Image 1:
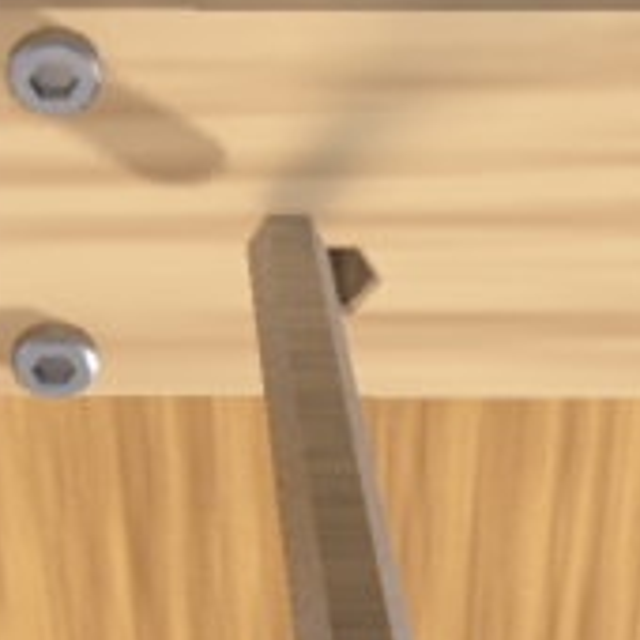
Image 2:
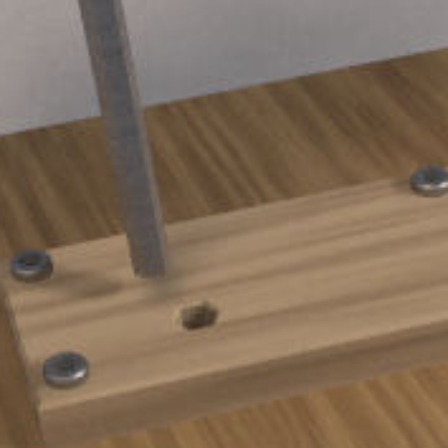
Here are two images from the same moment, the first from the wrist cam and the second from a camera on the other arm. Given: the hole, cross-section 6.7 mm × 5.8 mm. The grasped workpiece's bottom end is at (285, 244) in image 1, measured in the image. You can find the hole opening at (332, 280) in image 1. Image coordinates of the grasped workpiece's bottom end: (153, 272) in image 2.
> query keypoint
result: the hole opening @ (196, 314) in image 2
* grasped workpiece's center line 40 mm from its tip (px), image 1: (343, 589)
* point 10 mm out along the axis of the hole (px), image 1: (349, 373)
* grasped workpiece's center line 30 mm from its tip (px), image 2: (113, 68)
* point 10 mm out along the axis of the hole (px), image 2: (191, 258)
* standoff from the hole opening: 4.0 mm
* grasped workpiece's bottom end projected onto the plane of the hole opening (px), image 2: (156, 294)
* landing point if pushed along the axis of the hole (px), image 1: (280, 208)

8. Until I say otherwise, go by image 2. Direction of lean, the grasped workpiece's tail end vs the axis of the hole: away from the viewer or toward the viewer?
away

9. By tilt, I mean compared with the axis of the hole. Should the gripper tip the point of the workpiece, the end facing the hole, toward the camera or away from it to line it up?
Away from it

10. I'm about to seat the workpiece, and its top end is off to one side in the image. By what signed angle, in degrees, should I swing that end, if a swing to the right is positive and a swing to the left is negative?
5°

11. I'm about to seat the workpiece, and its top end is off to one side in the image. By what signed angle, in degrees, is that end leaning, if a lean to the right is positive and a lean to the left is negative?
-5°

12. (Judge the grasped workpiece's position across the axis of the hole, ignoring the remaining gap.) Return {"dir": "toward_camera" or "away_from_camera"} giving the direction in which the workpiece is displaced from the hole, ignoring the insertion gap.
{"dir": "away_from_camera"}

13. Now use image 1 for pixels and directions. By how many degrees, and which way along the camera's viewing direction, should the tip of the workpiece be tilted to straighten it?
14° toward the camera
